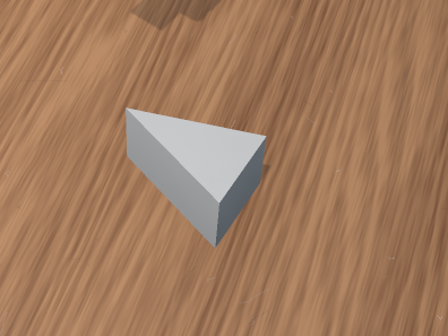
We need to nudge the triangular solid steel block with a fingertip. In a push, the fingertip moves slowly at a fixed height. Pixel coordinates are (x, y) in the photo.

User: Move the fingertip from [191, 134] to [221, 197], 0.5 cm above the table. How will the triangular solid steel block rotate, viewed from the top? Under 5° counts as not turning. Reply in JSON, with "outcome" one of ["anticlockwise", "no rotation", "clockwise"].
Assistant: {"outcome": "clockwise"}
